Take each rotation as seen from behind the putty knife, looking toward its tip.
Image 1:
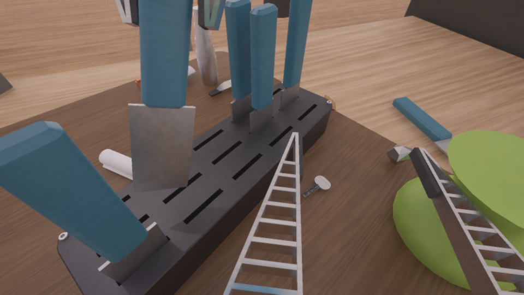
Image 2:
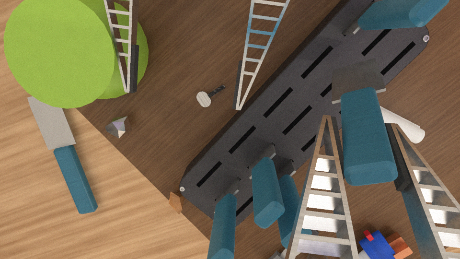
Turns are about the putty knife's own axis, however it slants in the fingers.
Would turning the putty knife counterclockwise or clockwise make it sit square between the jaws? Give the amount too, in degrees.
30 degrees clockwise

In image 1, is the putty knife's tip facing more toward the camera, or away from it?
Away
